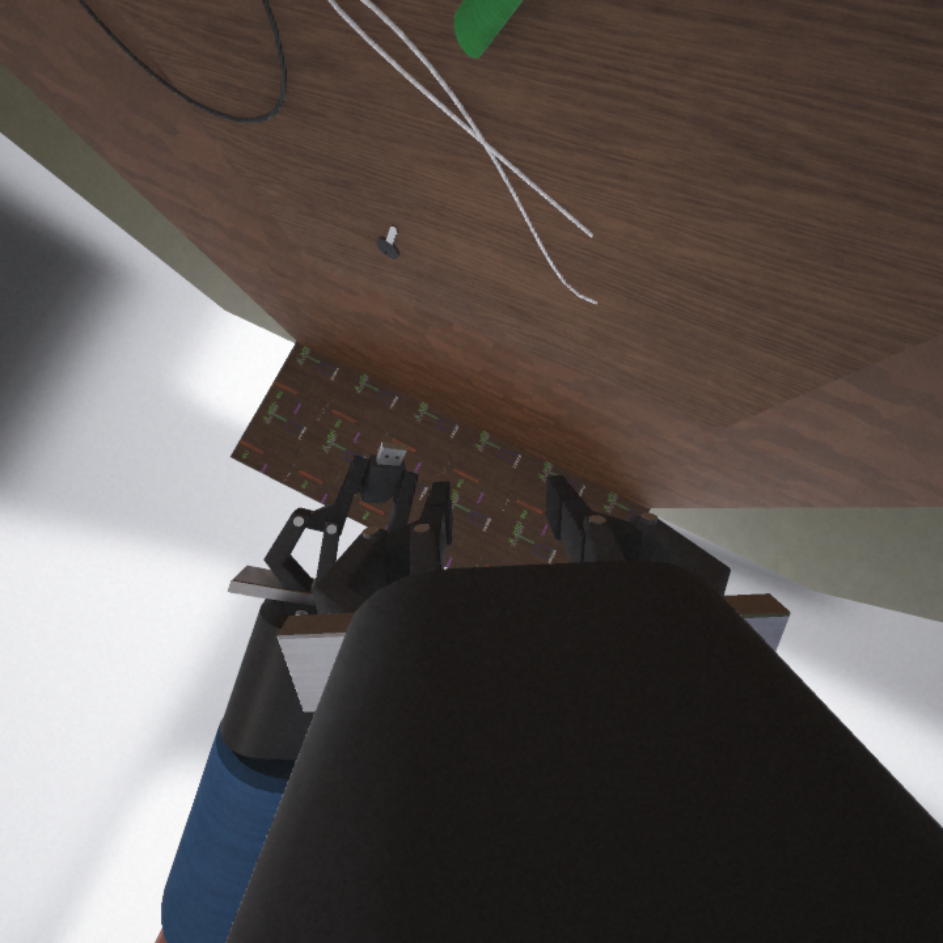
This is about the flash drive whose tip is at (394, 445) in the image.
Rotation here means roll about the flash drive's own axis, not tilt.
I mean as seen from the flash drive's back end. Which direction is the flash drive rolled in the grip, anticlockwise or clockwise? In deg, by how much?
clockwise, 17 deg
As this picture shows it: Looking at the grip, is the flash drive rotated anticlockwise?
yes
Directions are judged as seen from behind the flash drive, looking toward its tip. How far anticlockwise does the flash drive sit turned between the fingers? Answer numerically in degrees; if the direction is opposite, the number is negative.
-17
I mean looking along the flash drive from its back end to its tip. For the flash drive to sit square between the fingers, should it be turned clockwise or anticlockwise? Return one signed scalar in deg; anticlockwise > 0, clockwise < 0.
17
